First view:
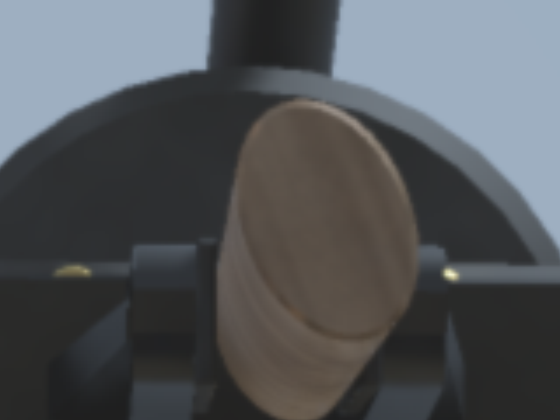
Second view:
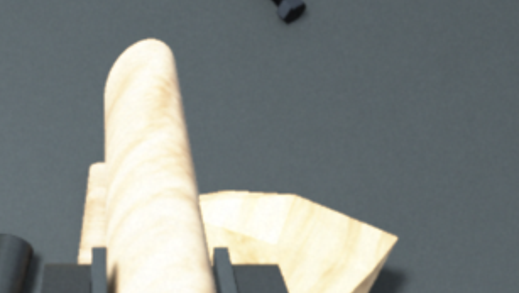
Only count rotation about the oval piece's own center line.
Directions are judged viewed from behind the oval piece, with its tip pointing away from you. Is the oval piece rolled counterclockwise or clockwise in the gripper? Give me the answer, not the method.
clockwise
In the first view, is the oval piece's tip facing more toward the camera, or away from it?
toward
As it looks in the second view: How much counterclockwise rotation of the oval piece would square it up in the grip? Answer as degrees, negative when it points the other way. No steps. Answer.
22
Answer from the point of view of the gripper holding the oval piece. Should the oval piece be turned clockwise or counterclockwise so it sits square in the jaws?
counterclockwise
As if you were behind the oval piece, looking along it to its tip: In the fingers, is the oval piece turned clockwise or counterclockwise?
clockwise
